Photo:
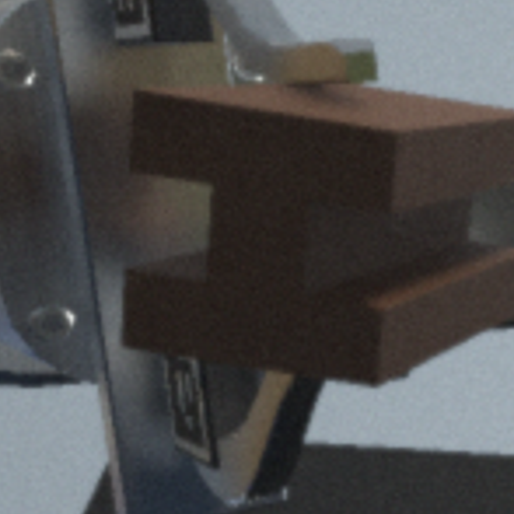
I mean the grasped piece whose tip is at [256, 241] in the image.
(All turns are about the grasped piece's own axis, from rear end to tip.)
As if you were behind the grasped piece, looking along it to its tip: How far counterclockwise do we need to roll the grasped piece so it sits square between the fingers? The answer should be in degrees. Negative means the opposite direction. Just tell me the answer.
-11
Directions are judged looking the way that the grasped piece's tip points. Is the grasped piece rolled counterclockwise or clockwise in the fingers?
counterclockwise
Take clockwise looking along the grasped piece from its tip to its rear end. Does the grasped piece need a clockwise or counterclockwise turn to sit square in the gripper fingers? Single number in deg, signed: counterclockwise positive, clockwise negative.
11
